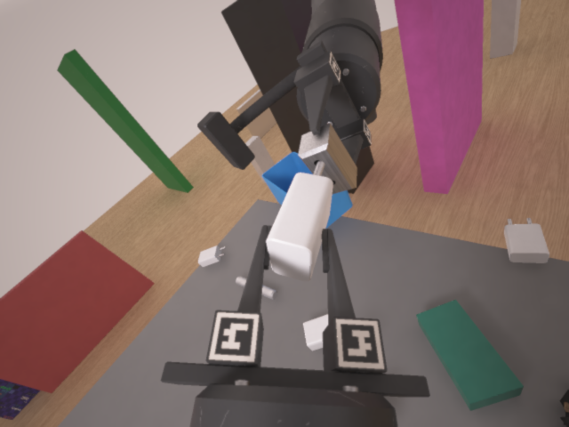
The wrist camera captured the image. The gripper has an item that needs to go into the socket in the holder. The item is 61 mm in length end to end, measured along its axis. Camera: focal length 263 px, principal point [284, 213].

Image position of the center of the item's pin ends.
[320, 175]

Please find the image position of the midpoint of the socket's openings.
[325, 173]

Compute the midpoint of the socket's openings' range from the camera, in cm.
16.9 cm

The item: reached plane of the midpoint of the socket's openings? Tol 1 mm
No

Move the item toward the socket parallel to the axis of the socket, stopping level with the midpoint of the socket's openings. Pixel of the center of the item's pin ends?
[321, 168]

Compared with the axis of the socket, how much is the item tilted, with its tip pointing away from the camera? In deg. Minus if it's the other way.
3

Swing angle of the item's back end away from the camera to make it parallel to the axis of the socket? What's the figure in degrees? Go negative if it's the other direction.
3

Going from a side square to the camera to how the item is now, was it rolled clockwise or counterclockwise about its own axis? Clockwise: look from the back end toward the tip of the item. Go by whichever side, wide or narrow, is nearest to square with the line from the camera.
Counterclockwise

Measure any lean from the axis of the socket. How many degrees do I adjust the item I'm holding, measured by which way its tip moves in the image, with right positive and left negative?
-9°

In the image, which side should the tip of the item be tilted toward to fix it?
Left

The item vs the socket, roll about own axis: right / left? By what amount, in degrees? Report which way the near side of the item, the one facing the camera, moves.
31° right

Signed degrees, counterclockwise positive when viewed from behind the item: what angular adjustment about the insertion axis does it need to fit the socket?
+31

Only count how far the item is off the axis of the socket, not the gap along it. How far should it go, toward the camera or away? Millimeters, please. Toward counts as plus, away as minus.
-4 mm

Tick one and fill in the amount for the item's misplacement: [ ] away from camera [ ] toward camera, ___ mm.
Toward camera, 4 mm
